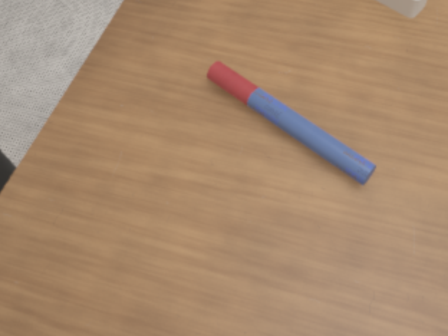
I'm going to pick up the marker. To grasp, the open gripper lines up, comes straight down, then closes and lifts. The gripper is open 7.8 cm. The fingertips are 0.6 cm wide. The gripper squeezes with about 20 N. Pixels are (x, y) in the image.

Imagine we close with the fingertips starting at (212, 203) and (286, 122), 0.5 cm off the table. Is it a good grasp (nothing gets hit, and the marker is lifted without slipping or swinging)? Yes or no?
No
